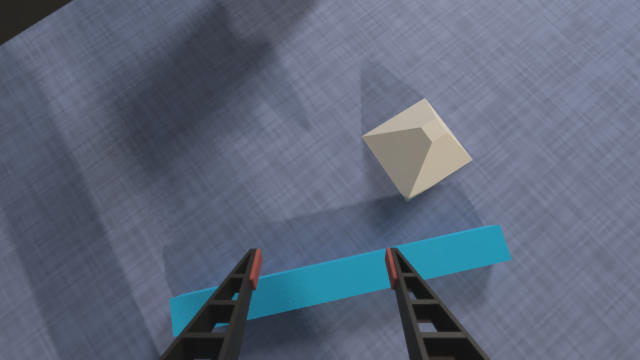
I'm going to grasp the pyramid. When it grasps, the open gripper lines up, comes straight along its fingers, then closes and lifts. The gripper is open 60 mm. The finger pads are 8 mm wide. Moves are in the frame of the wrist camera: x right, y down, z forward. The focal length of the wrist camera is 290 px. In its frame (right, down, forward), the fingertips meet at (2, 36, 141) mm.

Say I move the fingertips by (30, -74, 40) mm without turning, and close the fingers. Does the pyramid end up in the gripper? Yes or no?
No

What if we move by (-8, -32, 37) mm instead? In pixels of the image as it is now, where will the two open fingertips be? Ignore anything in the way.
(260, 187) and (358, 186)

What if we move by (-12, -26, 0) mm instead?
(238, 200) and (361, 199)

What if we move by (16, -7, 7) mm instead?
(294, 237) and (412, 236)

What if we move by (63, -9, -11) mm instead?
(396, 241) and (531, 240)

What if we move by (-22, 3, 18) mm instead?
(229, 251) and (338, 250)

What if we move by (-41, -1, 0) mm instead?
(177, 252) and (299, 251)

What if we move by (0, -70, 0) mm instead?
(261, 109) and (385, 107)
